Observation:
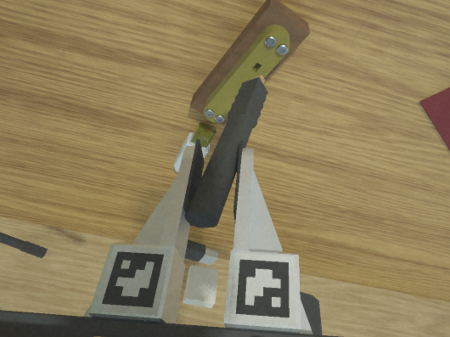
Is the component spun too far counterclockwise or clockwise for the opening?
Clockwise
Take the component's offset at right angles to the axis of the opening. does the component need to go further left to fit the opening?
yes
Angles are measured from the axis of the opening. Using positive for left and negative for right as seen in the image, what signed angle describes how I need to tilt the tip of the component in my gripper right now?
11°
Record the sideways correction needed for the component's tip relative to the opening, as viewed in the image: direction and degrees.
Left, 11°
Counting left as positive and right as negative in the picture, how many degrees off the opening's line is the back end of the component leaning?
11°
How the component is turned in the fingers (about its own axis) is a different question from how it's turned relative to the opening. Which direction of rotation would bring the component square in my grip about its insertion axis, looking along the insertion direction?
Clockwise
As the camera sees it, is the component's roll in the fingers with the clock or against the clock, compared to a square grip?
against the clock
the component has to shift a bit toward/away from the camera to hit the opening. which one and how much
away, 6 mm
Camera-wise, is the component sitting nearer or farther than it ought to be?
nearer
